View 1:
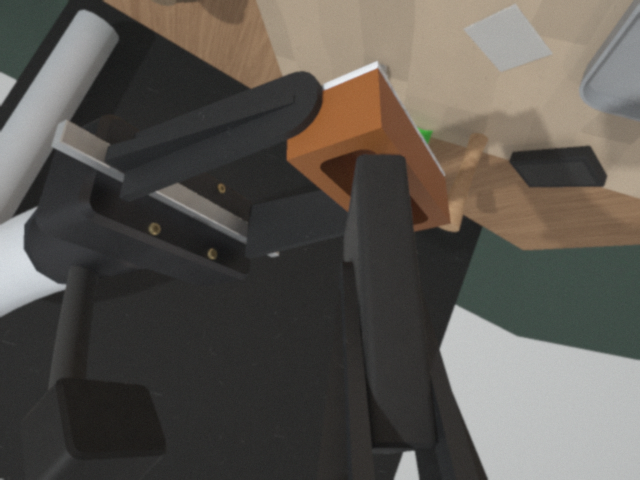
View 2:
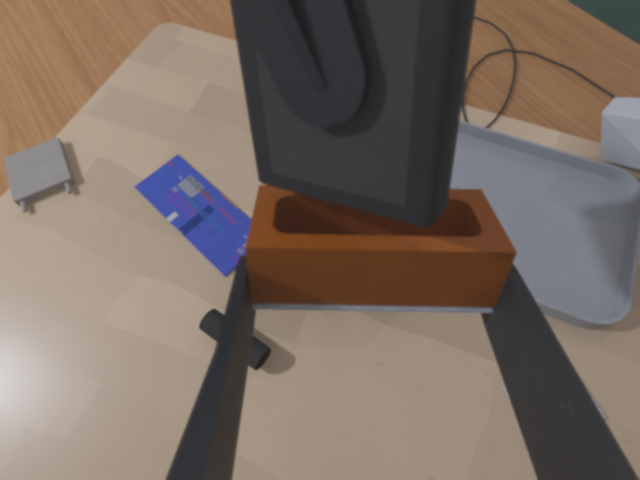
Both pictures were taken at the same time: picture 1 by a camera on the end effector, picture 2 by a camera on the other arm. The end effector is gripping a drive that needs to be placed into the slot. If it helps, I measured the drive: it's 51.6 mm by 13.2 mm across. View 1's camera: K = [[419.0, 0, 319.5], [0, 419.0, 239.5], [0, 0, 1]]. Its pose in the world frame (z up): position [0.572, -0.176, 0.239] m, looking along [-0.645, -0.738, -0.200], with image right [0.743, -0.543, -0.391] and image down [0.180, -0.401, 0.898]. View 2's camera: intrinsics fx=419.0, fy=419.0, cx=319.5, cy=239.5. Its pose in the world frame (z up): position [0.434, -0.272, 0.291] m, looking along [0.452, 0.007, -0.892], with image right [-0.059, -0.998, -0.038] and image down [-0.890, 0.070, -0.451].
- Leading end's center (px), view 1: [369, 205]
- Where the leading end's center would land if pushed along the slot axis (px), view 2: [344, 215]
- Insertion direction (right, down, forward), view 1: [0.01, -0.92, 0.39]
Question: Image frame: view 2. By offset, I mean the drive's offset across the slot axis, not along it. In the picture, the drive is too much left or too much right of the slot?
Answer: Too much left
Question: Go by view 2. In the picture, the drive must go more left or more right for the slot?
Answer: More right
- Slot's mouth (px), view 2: [375, 215]
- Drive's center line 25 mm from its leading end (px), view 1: [373, 277]
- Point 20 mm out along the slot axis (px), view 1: [383, 250]
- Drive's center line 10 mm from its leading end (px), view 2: [345, 159]
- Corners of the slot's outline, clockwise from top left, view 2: [276, 195], [467, 199], [486, 237], [271, 233]
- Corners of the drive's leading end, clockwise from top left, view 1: [360, 154], [402, 154], [375, 241], [345, 241]
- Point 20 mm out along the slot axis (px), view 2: [384, 149]
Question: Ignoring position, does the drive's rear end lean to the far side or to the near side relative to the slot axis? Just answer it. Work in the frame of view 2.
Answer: Far side
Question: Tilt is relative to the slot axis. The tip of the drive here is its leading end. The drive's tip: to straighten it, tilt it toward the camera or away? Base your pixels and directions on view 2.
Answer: Away, by 2°.
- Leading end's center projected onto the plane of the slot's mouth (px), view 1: [368, 185]
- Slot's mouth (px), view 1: [380, 196]
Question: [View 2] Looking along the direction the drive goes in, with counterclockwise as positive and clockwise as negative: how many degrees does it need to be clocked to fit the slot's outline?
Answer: 32°
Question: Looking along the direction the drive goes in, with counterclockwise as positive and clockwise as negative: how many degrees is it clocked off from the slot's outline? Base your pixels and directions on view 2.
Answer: -32°
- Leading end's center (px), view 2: [346, 193]
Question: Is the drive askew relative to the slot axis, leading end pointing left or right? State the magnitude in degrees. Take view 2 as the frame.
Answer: 5° right
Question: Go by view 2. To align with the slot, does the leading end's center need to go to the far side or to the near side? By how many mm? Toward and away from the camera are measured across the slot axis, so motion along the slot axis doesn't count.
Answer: 1.5 mm to the far side
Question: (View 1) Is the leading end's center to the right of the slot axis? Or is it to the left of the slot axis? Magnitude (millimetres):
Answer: 3.7 mm left
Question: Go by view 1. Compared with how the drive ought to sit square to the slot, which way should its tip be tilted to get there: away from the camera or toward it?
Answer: Toward it
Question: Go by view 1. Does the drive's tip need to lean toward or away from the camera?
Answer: It needs to lean toward the camera.
